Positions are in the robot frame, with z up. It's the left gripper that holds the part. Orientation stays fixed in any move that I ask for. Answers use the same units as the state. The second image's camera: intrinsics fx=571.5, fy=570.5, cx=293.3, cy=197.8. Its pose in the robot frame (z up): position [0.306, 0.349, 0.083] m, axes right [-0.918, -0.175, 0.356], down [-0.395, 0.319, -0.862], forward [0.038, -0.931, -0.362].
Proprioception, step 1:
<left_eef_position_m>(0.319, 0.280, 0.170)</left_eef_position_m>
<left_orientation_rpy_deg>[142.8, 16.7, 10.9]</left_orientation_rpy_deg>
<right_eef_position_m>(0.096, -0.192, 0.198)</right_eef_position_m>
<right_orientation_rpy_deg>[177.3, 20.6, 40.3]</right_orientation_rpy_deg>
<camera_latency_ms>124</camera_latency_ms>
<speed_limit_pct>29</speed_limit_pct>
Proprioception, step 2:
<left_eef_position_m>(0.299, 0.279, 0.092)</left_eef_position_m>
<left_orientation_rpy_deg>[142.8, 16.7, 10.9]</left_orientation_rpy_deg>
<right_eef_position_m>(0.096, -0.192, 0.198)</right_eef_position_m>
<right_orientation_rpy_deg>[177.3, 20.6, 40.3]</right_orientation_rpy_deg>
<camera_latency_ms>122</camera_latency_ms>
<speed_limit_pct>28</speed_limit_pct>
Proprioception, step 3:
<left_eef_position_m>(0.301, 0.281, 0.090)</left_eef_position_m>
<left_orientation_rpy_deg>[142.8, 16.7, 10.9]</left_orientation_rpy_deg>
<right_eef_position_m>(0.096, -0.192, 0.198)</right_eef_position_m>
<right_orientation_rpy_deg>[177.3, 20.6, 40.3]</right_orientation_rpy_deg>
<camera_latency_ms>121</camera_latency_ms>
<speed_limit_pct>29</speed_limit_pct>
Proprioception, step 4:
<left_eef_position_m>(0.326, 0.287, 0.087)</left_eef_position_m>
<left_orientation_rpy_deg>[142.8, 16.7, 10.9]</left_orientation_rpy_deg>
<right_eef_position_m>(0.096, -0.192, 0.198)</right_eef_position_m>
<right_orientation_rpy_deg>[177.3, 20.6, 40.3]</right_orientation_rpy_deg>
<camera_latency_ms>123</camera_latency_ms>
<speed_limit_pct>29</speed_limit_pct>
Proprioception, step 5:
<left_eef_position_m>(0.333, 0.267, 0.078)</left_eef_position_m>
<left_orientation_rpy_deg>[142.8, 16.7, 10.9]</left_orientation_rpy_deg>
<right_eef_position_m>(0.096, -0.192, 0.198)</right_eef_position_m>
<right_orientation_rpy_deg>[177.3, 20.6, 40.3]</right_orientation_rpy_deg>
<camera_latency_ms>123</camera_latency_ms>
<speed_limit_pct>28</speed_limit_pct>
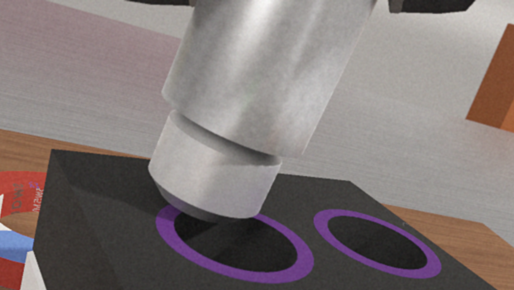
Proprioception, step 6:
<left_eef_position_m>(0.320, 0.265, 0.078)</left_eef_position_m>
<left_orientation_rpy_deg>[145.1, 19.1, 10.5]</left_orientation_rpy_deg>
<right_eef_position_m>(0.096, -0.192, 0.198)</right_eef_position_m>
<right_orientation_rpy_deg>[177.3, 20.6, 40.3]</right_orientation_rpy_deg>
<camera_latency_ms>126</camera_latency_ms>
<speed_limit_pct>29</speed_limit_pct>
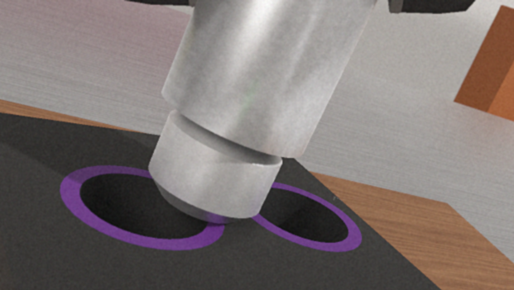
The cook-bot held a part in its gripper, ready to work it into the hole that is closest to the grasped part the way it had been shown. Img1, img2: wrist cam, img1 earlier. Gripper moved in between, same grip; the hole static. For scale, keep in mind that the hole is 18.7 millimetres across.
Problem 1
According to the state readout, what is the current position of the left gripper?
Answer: (0.320, 0.265, 0.078)
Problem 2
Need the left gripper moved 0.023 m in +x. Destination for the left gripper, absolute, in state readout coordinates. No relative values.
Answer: (0.343, 0.265, 0.078)
